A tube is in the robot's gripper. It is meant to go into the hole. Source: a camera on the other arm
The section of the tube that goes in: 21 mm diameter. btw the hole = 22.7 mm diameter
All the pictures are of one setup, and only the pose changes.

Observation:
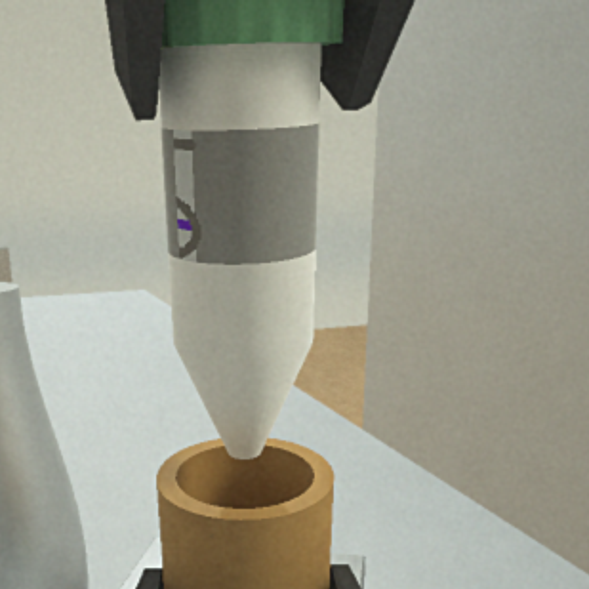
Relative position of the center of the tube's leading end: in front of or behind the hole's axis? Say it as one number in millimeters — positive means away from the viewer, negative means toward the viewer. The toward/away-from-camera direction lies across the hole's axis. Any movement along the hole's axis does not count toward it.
0.0

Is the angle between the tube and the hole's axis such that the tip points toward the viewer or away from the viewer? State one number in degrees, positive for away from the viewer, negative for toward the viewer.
0

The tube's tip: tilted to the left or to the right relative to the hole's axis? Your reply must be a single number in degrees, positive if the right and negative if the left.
0

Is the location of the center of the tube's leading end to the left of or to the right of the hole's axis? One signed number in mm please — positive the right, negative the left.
0.0

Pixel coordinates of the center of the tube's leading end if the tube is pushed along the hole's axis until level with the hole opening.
x=244, y=473

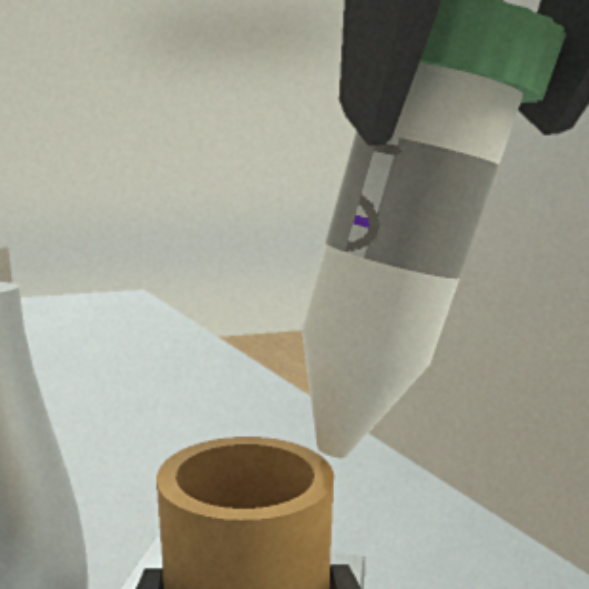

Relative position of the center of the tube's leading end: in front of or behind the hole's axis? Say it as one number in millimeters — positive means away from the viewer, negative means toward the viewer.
6.2

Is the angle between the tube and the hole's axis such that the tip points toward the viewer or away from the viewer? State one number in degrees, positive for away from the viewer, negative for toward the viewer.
-6

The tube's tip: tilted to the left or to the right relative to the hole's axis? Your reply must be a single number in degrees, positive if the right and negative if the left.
-14

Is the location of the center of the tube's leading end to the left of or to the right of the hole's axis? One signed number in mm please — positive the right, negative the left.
14.4

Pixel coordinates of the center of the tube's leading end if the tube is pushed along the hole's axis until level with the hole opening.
x=331, y=458

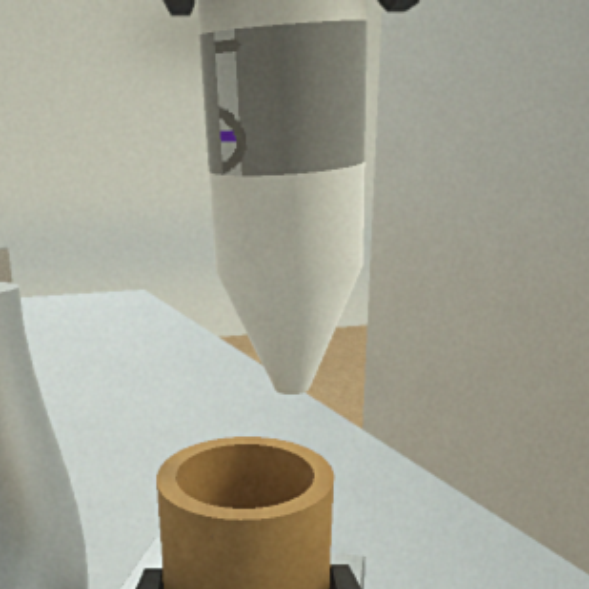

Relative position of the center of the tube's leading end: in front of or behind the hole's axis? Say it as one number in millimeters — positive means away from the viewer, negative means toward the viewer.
-0.3

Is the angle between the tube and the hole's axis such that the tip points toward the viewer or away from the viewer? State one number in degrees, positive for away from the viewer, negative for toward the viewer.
0

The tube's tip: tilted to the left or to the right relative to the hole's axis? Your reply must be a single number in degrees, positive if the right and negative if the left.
2

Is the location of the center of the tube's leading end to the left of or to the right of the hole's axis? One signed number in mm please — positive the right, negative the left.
7.5

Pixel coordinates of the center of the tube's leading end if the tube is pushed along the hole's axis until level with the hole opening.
x=290, y=474
